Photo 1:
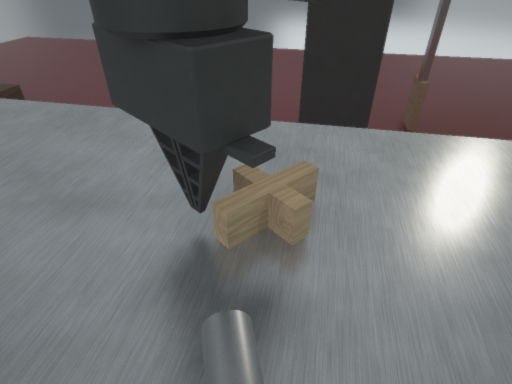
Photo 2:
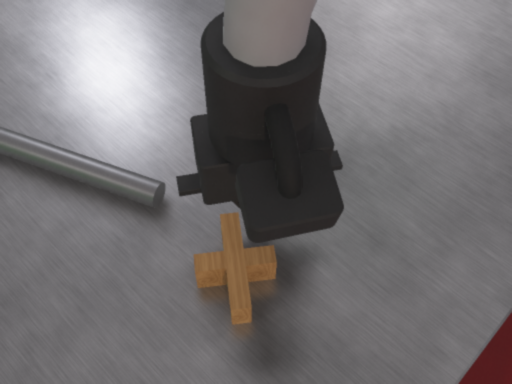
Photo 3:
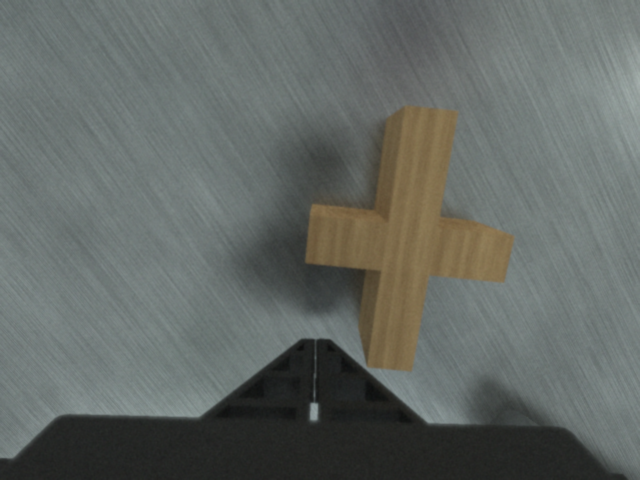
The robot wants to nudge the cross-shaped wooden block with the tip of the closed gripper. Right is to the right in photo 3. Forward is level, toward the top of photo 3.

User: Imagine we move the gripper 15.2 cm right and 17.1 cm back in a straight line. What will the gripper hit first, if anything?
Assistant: Nothing
